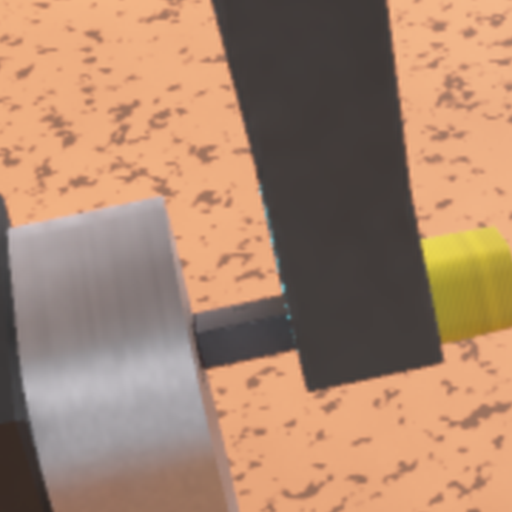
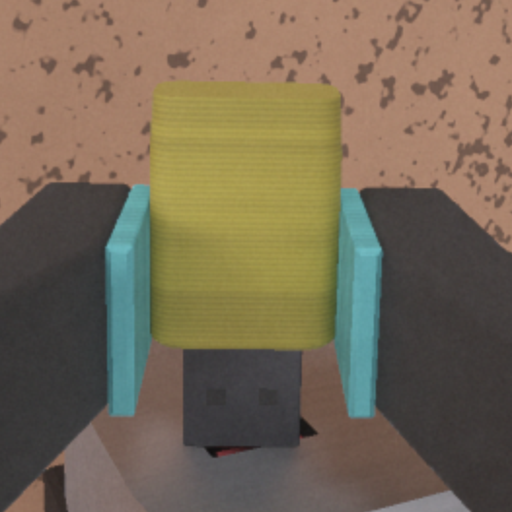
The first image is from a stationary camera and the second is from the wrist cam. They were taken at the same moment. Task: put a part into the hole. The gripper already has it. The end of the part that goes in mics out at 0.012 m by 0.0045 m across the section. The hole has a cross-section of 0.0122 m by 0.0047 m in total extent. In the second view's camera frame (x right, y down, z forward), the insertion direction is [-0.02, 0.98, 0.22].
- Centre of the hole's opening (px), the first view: (197, 350)
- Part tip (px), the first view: (197, 341)
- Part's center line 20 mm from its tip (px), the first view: (366, 305)
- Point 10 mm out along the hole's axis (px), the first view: (282, 331)
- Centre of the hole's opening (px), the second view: (257, 435)
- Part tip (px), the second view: (241, 437)
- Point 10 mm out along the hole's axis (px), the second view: (259, 347)
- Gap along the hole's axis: 0 mm
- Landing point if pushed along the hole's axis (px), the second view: (241, 438)
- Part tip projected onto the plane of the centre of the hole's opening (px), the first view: (196, 341)
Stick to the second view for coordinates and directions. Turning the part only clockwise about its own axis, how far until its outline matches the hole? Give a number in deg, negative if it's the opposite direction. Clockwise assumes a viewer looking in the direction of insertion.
-24
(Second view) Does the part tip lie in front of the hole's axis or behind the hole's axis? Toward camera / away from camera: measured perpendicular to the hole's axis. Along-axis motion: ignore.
In front
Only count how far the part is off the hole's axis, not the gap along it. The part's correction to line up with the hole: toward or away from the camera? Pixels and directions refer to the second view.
Away
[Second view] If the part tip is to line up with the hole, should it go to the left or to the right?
Right
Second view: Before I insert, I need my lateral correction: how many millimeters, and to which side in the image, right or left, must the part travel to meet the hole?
2 mm, right
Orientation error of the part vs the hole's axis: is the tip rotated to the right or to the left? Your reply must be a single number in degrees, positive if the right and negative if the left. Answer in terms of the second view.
0
